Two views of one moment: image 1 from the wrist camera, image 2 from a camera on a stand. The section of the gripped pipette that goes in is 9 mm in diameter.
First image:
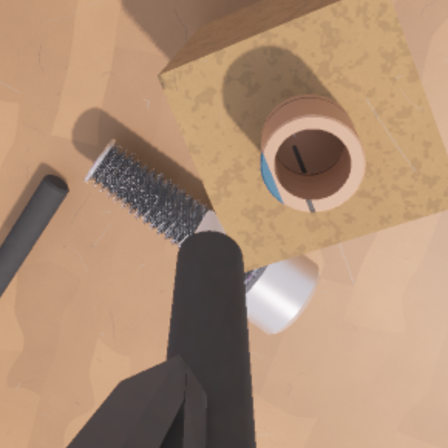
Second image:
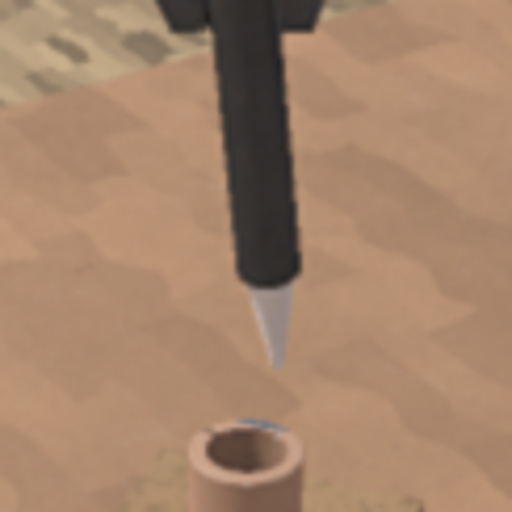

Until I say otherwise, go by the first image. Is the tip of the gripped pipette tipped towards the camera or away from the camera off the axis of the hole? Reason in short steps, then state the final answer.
Tip at (210, 214)
50 mm back along its center line: (207, 369)
If it were straight, that would be at (181, 343)
The difference has a component of 24.4 px away from the camera
At about 6.65 px/mm, that's 24.4 / 6.65 = 3.7 mm
Its tail end leans asin(3.7 / 50) = 4° that way, so its tip points towards the camera
Answer: Towards

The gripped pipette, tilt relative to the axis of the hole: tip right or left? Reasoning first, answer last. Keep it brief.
Tip at (210, 214)
50 mm back along its center line: (207, 369)
If it were straight, that would be at (181, 343)
The difference has a component of 27.4 px right
At about 7.56 px/mm, that's 27.4 / 7.56 = 3.6 mm
Its tail end leans asin(3.6 / 50) = 4° that way, so its tip points left
Answer: Left

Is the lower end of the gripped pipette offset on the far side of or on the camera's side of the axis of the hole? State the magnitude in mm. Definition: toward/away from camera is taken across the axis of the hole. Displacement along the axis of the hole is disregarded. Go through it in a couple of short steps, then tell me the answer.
The first image: tip at (210, 214), hole at (312, 164)
The second image: tip at (278, 366), hole at (246, 450)
Let g be the gap along the axis, d the offset away from the first image's camera, and s the offset to the right in the first image
s ≈ -18.7 mm
In the first image it looks 6.6 mm out along the axis: 0.28 g + 0.94 d + 0.21 s = 6.6
In the second image it looks 14.8 mm out along the axis: 0.84 g + 0.37 d - 0.4 s = 14.8
Solving: g = 4.4 mm, d = 9.9 mm
Answer: 9.9 mm to the far side
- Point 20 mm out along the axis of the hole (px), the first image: (317, 198)
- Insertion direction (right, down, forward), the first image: [0.23, -0.27, 0.94]
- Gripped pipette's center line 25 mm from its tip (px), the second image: (266, 239)
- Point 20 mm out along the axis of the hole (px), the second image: (248, 348)
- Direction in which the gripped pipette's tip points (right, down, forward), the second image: [0.10, 0.79, 0.61]
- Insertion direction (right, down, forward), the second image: [0.00, 0.79, 0.61]
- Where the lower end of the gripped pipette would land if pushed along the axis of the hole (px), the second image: (277, 386)
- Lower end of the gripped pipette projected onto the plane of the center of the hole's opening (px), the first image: (212, 207)

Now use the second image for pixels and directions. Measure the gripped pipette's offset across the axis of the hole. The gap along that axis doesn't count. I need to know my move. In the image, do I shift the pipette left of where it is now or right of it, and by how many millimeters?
Left of it, 5.2 mm

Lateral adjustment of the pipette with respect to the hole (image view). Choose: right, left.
Left
